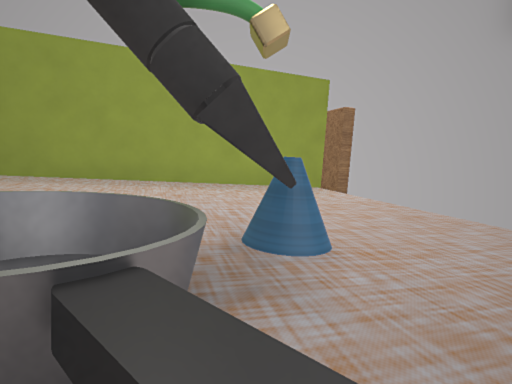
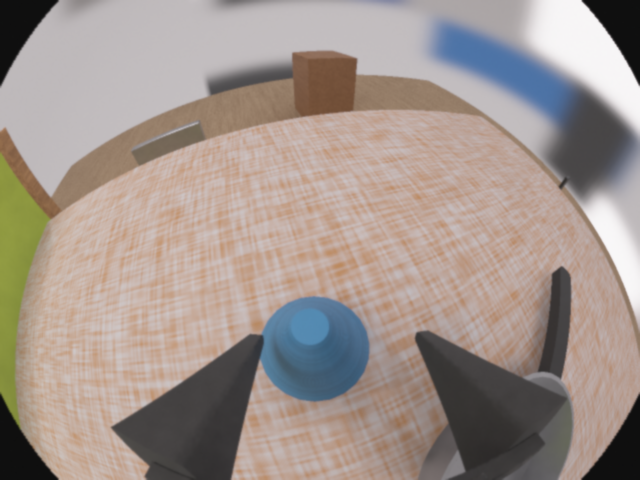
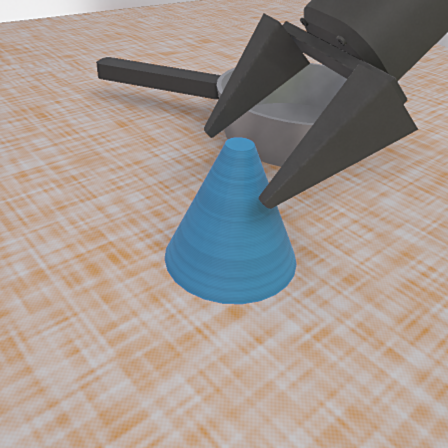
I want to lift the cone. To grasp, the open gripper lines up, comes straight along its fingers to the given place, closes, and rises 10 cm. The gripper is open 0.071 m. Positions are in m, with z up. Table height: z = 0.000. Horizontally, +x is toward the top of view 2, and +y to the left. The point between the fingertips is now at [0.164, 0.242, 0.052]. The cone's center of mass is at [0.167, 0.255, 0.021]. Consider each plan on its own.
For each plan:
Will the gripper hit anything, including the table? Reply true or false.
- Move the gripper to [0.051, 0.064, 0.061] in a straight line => true
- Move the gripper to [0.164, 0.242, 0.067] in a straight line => false
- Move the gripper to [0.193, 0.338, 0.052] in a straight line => true
